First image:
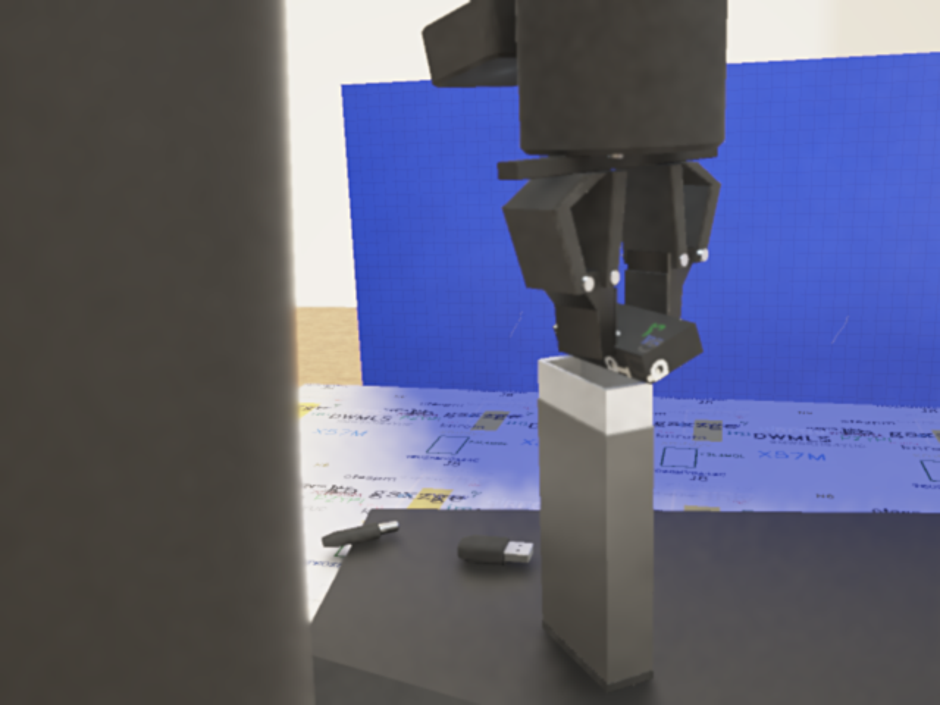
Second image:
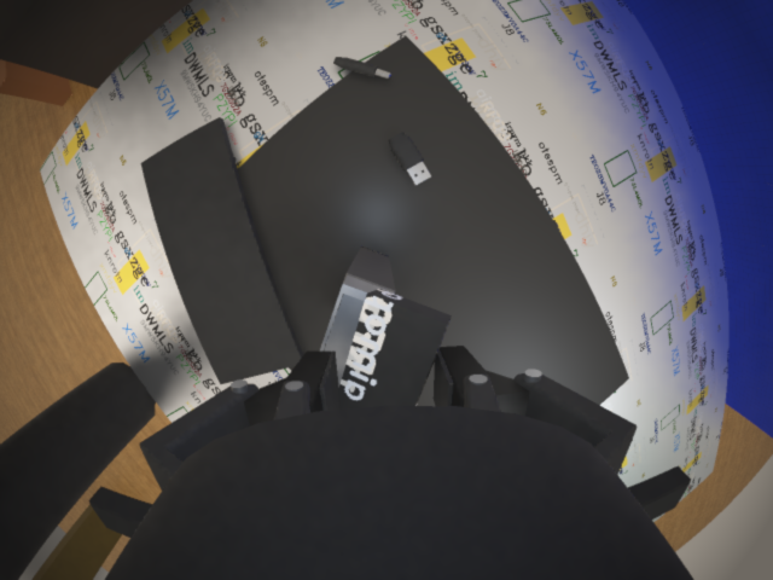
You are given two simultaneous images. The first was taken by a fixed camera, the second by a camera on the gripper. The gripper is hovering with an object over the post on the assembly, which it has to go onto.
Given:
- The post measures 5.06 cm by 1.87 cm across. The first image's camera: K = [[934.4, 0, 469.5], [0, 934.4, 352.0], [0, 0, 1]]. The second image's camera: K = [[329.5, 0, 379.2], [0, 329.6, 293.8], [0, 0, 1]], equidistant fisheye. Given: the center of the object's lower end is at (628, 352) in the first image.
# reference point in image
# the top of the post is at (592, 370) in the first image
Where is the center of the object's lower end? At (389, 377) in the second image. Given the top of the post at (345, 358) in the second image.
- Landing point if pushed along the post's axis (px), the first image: (628, 364)
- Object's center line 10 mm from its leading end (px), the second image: (379, 388)
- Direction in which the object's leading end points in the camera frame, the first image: [0.33, 0.87, 0.38]
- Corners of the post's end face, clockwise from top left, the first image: (538, 359), (579, 353), (652, 383), (606, 391)
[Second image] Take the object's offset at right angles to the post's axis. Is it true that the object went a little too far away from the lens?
Yes
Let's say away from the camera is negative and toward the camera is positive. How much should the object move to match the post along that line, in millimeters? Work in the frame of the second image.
+4 mm
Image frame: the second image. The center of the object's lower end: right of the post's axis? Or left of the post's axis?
Right
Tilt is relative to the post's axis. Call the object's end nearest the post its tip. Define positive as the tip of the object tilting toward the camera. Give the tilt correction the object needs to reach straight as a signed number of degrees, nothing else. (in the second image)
4
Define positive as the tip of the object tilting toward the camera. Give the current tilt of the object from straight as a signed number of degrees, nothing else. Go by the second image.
-4
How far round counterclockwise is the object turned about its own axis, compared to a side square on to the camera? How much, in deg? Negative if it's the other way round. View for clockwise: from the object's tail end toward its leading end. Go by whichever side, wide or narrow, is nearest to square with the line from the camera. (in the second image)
17
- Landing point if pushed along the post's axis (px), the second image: (388, 371)
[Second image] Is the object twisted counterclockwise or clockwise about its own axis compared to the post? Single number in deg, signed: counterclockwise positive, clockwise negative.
4
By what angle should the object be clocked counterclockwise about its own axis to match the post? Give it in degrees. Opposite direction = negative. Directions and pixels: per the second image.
-4
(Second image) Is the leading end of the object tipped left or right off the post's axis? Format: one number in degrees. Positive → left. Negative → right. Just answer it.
-19
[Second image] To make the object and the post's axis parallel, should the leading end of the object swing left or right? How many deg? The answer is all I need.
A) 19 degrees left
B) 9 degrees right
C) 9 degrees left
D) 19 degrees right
A
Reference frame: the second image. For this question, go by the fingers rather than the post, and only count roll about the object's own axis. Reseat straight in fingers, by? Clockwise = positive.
-20°
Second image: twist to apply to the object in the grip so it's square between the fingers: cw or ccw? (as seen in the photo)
ccw
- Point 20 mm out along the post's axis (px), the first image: (591, 318)
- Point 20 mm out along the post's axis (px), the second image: (338, 386)
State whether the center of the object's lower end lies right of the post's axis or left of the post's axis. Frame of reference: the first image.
Right
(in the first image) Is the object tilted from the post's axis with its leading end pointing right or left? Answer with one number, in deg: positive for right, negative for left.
16
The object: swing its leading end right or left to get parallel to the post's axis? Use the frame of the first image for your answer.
Left
